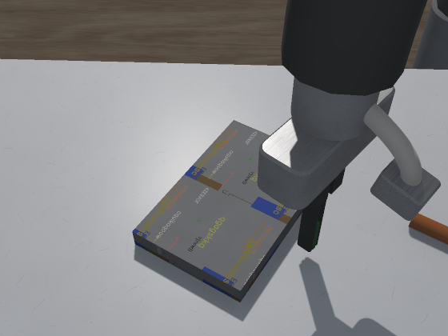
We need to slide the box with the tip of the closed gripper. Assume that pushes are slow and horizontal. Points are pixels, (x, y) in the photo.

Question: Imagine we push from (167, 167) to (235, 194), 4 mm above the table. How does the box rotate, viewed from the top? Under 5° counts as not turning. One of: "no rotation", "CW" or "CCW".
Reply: CW
